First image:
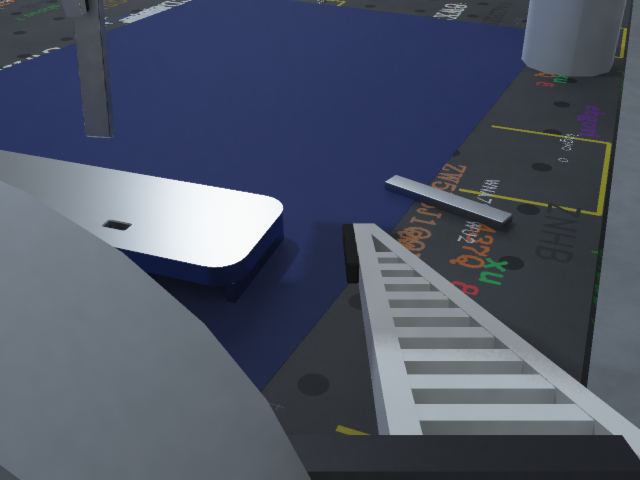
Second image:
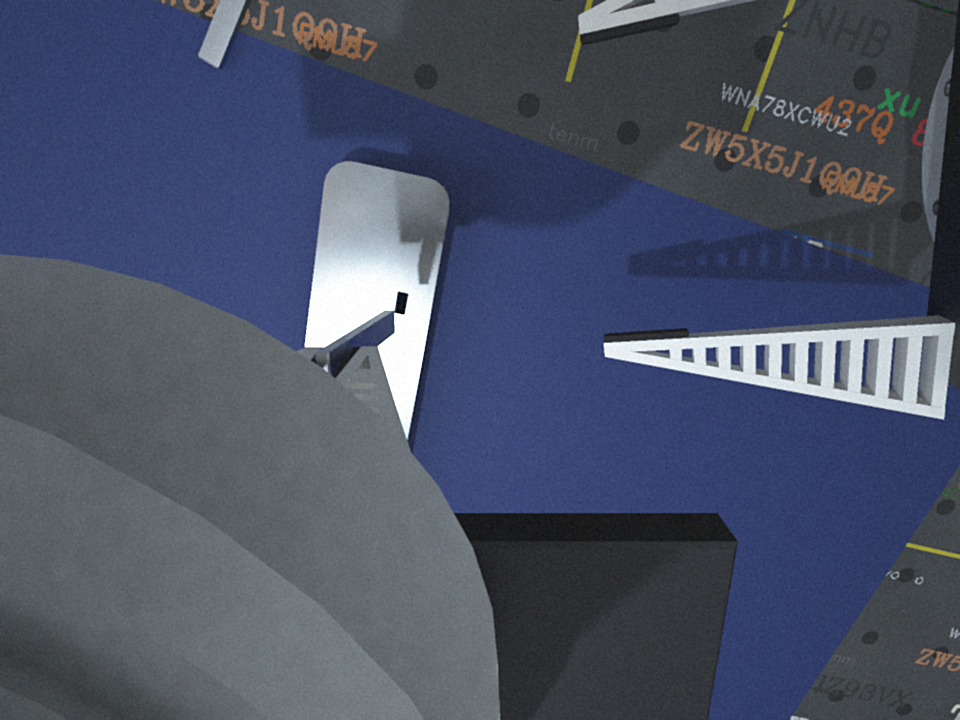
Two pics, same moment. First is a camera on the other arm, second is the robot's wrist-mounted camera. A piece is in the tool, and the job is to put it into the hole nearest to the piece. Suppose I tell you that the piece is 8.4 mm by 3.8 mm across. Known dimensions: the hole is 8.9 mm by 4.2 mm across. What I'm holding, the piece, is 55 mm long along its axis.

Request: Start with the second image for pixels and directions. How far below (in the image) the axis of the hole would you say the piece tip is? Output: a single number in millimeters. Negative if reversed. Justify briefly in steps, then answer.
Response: Tip at (390, 321), hole at (401, 303)
Gap along the axis ≈ 33.3 mm
Pushed straight in, it lands at (402, 302)
Its miss has a component of 0.6 px up in the image
Scale that way ≈ 2.41 px/mm
Offset = 0.6 / 2.41 = 0.2 mm
Final answer: -0.2

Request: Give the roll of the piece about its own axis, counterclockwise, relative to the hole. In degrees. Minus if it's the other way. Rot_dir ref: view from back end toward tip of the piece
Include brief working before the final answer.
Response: Across its tip, its midline runs from (389, 310) to (390, 331)
Matched to the hole, that would run from (391, 311) to (388, 331)
So it's rolled about 12° counterclockwise
Final answer: 12

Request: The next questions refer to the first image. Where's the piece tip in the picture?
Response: (100, 136)

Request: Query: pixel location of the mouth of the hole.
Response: (116, 224)

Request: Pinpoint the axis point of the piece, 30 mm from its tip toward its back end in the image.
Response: (90, 39)

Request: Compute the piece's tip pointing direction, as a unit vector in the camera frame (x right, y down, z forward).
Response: [-0.03, 0.92, 0.38]

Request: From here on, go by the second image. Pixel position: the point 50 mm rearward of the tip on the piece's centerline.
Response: (329, 363)

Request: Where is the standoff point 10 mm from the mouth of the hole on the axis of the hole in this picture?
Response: (397, 308)

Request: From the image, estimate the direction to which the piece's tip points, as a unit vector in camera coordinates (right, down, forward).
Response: [0.17, -0.29, 0.94]

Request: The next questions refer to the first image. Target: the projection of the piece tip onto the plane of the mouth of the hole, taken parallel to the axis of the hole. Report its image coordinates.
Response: (116, 226)

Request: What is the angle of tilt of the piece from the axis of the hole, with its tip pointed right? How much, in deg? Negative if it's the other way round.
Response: -5

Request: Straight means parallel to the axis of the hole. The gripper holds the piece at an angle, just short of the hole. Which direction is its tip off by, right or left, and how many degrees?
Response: Left, 5 degrees
